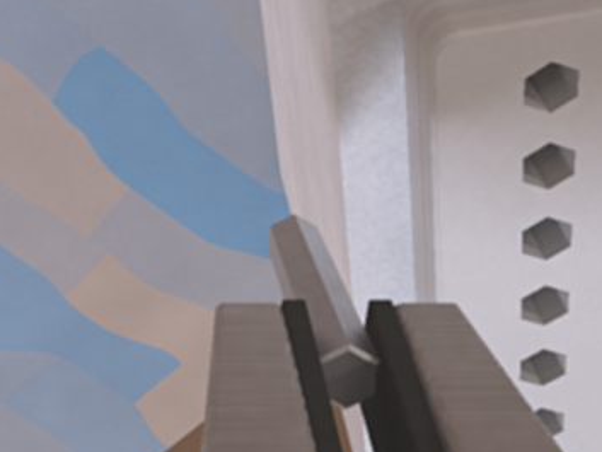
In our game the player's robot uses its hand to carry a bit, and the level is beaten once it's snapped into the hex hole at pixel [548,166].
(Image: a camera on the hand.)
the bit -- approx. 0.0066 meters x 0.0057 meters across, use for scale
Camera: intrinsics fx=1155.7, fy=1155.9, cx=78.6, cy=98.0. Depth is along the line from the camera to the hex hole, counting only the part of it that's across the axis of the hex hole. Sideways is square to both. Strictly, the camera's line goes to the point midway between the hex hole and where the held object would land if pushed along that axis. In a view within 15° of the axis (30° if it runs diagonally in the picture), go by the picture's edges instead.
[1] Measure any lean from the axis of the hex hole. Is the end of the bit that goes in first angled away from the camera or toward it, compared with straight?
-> away

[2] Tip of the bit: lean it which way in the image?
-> Right

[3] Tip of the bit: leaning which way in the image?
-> Left

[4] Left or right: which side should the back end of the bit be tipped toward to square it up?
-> Left

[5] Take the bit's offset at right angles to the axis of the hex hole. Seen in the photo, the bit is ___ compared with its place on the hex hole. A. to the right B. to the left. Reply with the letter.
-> B

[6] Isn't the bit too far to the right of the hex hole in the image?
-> No

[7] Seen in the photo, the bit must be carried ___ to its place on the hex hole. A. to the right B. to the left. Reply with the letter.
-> A

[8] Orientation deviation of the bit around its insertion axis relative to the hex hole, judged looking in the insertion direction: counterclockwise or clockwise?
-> clockwise
